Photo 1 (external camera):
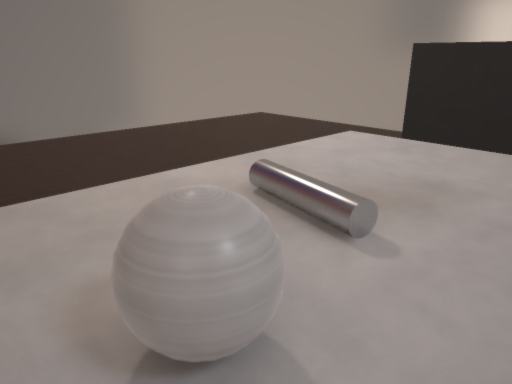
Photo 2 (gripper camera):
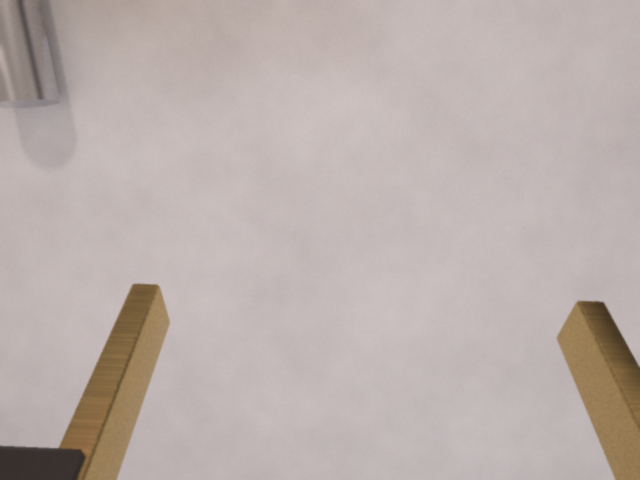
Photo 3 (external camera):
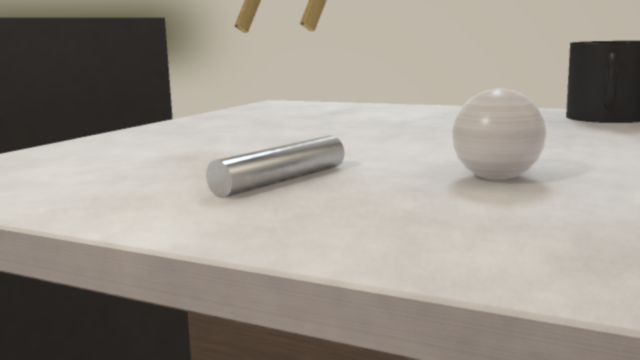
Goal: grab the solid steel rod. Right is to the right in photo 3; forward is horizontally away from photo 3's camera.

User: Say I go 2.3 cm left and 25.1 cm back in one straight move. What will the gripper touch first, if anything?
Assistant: Nothing
